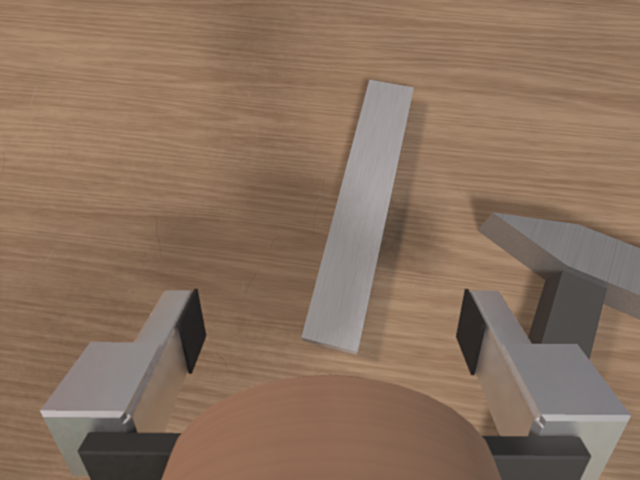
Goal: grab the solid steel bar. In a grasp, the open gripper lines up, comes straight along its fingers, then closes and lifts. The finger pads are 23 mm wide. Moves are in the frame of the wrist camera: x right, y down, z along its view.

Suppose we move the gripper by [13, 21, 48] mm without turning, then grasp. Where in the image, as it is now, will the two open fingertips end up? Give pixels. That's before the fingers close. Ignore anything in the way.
[256, 338] and [453, 339]

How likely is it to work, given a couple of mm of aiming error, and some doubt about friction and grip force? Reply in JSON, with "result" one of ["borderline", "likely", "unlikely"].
{"result": "unlikely"}

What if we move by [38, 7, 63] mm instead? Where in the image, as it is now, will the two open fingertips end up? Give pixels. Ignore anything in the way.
[309, 305] and [492, 305]

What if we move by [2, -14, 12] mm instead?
[215, 273] and [454, 273]
